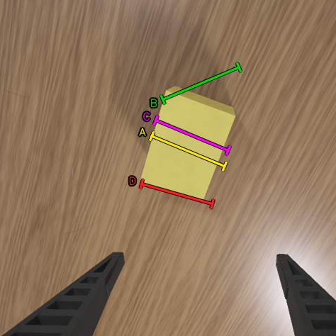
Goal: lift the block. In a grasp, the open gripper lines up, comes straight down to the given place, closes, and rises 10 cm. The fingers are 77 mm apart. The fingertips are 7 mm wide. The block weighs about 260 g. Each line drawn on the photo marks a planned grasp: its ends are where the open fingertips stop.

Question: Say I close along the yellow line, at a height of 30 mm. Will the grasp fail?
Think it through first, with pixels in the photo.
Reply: Open fingertips: (151, 136) and (224, 166)
Way in: clear.
The fingers overlap it by 22 mm from their tips.
Width at the pads: 62 mm
Once gripped, the pads press on it head-on.
Weight: about 260 g
Center of mass: (188, 142), 7 mm horizontally from the middle of where it's gripped
The pads can hold that.
Answer: No.
